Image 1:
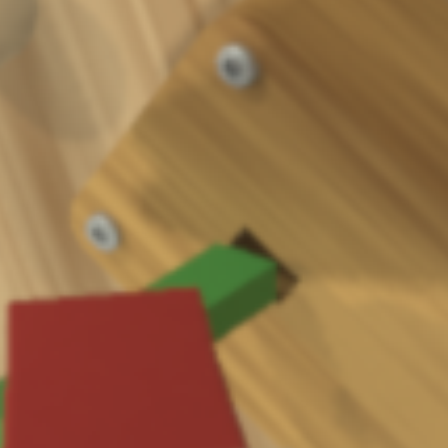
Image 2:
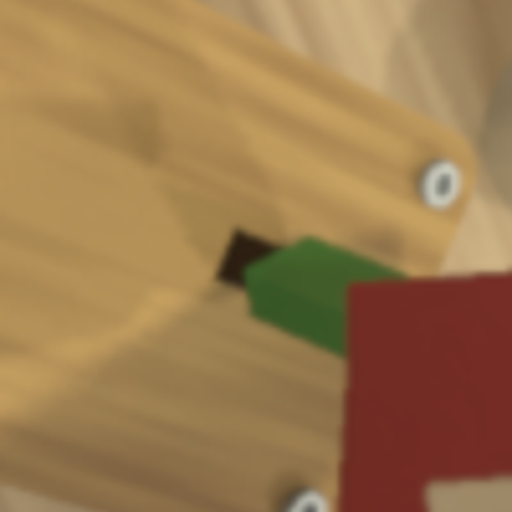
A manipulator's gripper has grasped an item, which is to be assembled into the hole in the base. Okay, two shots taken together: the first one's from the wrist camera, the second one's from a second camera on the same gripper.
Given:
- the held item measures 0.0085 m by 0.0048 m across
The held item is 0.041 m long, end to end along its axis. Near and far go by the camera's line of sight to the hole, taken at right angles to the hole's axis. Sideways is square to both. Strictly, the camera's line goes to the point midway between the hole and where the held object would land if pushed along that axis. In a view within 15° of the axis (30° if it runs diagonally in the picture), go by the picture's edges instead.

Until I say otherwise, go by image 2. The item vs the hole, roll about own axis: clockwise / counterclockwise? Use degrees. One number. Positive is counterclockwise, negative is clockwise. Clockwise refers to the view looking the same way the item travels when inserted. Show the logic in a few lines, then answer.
Across its leading end, its midline runs from [277, 252] to [281, 297]
Matched to the hole, that would run from [289, 250] to [269, 299]
So it's rolled about 39° counterclockwise
=> 39
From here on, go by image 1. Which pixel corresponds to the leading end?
[246, 271]
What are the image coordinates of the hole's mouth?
[261, 265]
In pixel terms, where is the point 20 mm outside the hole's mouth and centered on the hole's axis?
[171, 361]
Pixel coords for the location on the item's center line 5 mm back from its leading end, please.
[219, 288]
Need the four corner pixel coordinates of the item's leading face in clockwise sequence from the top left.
[216, 242], [275, 262], [277, 301], [218, 279]
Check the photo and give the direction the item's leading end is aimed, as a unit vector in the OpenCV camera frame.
[0.68, -0.25, 0.69]
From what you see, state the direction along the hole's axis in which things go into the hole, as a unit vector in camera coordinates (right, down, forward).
[0.57, -0.35, 0.74]
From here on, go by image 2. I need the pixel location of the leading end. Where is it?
[279, 274]
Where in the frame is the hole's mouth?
[258, 266]
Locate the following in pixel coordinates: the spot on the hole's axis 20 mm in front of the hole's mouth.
[389, 327]
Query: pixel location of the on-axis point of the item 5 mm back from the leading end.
[316, 290]
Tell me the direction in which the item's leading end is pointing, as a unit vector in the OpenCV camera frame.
[-0.73, -0.14, 0.67]
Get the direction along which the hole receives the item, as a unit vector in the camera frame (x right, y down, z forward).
[-0.63, -0.09, 0.78]
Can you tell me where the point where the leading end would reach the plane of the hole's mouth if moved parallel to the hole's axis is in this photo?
[265, 268]
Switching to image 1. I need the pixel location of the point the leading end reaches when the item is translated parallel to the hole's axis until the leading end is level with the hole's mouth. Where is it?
[256, 261]
